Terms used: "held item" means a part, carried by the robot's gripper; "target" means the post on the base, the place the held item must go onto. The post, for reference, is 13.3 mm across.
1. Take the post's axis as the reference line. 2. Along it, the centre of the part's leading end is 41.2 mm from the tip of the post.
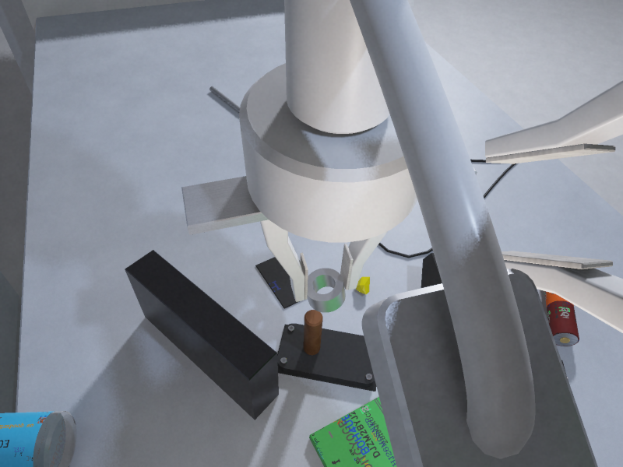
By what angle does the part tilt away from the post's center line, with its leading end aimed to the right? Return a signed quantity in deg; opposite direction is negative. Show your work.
Leading end at (326, 296)
10 mm back along its center line: (324, 287)
If it were straight, that would be at (327, 287)
The difference has a component of 3.1 px to the left
At about 1.66 px/mm, that's 3.1 / 1.66 = 1.9 mm
Its tail end leans asin(1.9 / 10) = 11° that way, so its leading end points to the right
Answer: 11
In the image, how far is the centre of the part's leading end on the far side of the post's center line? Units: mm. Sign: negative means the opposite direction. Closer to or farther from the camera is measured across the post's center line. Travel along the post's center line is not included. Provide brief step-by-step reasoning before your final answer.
Leading end at (326, 296), post at (313, 317)
Gap along the axis ≈ 41.2 mm
Pushed straight on, it lands at (323, 326)
Its miss has a component of 8.7 px nearer to the camera
Scale that way ≈ 1.3 px/mm
Offset = 8.7 / 1.3 = 6.7 mm
Answer: -6.7
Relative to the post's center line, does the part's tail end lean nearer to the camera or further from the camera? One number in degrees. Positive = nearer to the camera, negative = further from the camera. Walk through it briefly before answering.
Leading end at (326, 296)
10 mm back along its center line: (324, 287)
If it were straight, that would be at (327, 287)
The difference has a component of 0.2 px further from the camera
At about 1.42 px/mm, that's 0.2 / 1.42 = 0.1 mm
Its tail end leans asin(0.1 / 10) = 1° that way, so its leading end points nearer to the camera
Answer: -1
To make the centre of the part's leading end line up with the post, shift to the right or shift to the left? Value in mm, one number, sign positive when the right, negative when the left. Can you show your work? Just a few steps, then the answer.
Leading end at (326, 296), post at (313, 317)
Gap along the axis ≈ 41.2 mm
Pushed straight on, it lands at (323, 326)
Its miss has a component of 10.9 px to the right
Scale that way ≈ 1.44 px/mm
Offset = 10.9 / 1.44 = 7.6 mm
Answer: -7.6
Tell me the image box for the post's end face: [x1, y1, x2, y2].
[306, 310, 321, 323]
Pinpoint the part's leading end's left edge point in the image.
(307, 296)
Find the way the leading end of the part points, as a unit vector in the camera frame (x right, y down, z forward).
[0.16, 0.63, 0.76]
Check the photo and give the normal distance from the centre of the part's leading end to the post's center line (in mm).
10.1
